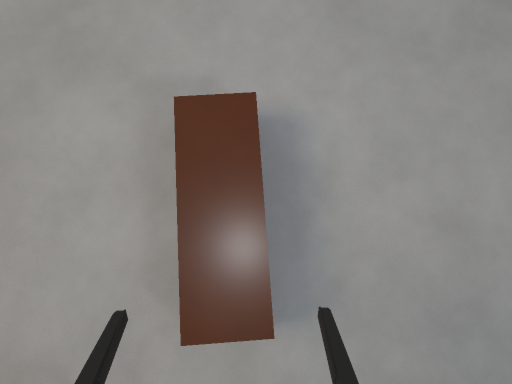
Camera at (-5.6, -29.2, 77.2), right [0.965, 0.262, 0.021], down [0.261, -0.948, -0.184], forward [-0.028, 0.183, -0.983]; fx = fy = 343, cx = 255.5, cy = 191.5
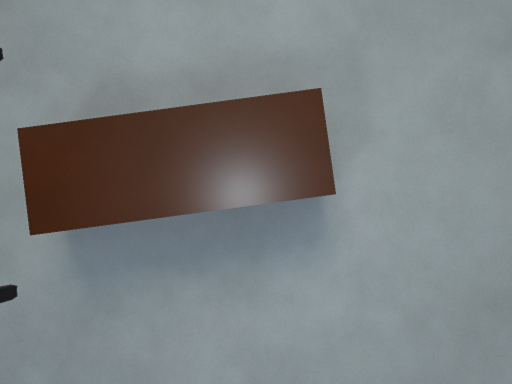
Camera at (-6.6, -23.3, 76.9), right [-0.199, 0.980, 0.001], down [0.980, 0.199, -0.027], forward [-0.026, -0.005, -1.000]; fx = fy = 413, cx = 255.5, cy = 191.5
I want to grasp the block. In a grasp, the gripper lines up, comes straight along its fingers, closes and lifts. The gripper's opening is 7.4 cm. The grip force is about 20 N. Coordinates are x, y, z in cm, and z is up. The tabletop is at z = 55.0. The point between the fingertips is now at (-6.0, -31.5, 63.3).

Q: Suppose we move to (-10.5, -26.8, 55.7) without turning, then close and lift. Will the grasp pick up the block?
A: No

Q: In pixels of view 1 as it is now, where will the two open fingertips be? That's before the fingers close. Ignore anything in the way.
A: (124, 200) and (241, 199)

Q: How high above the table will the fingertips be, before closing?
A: 0.7 cm
